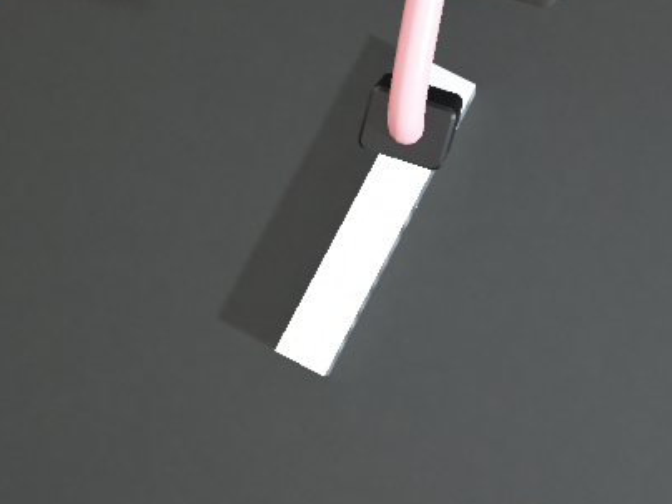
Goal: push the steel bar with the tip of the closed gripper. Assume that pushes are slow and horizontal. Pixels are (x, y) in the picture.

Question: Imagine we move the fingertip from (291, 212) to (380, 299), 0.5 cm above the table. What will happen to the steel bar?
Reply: It slides, and turns counterclockwise by about 25° (seen from above).
